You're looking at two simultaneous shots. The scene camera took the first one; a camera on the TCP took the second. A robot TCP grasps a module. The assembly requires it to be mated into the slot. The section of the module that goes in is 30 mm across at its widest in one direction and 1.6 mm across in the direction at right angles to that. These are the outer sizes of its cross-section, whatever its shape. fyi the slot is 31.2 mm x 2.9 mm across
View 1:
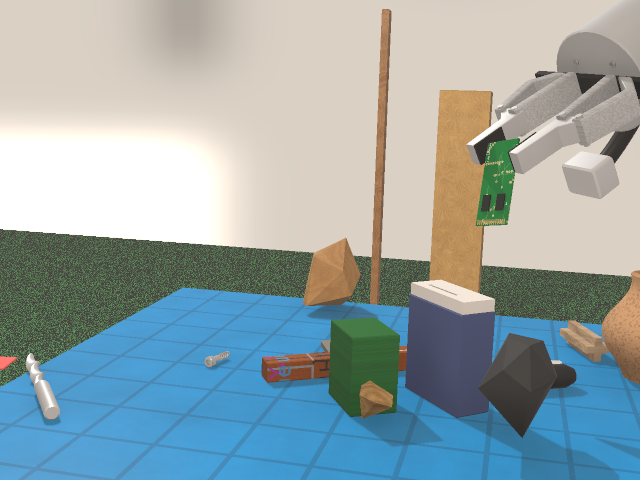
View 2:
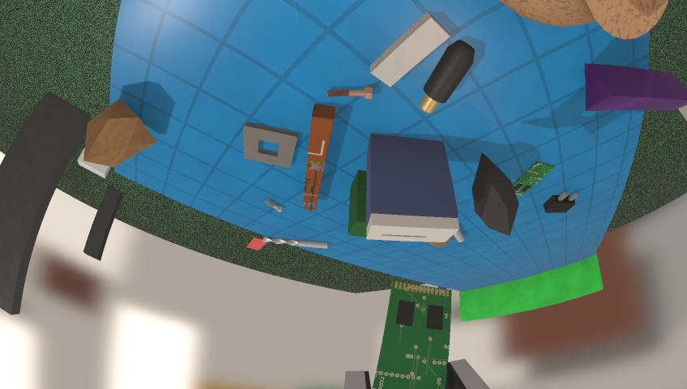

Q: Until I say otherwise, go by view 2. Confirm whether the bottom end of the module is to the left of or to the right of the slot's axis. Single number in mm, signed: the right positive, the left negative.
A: 8.6
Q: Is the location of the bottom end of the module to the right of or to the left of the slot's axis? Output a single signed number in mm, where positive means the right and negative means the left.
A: 8.6
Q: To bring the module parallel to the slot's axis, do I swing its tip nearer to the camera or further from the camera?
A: Nearer
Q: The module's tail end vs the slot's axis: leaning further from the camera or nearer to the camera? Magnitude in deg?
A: Nearer, 17.6 deg
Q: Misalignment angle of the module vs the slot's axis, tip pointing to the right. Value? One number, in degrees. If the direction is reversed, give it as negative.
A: 6.0
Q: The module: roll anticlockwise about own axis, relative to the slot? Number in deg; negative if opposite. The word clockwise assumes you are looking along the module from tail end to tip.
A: 2.3
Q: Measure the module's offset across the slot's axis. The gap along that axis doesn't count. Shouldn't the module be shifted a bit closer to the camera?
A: No
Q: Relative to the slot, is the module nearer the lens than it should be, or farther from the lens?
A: Nearer
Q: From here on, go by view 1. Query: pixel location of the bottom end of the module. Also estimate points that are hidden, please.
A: (491, 225)
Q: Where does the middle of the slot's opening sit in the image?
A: (443, 289)
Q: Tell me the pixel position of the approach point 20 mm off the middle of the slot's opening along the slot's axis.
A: (445, 260)
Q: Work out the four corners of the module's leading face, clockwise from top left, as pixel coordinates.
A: (475, 225), (505, 224), (507, 225), (477, 226)
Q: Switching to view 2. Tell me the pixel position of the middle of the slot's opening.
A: (405, 236)
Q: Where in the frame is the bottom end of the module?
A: (422, 286)
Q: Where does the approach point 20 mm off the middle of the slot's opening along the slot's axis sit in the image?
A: (406, 265)
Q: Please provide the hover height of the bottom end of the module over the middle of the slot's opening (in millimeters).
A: 40.9 mm
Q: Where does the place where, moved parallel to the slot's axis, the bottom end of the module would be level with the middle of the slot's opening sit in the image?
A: (417, 210)
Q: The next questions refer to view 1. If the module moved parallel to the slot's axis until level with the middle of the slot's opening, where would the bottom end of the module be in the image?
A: (487, 284)
